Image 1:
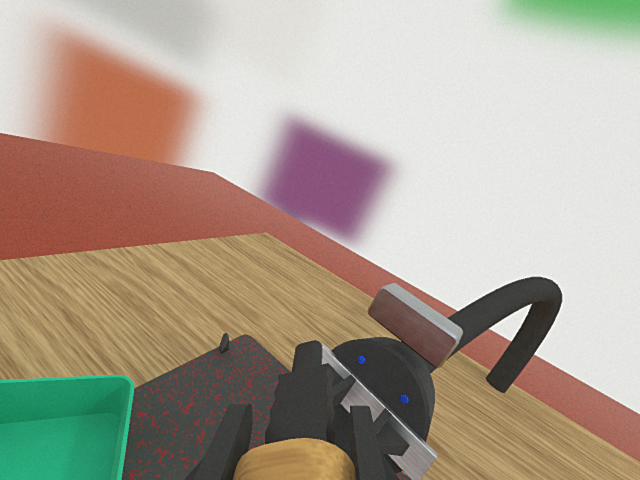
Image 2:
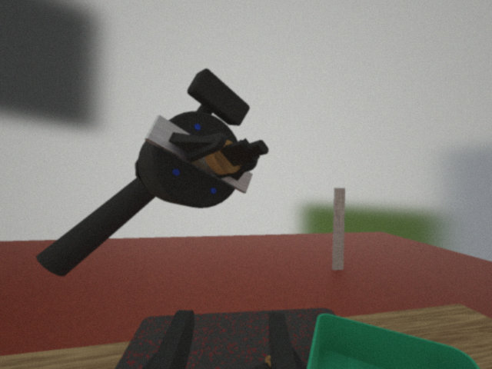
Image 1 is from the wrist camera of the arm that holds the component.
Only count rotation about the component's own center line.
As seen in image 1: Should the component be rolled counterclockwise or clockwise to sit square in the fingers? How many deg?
19° clockwise
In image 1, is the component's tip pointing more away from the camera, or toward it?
away
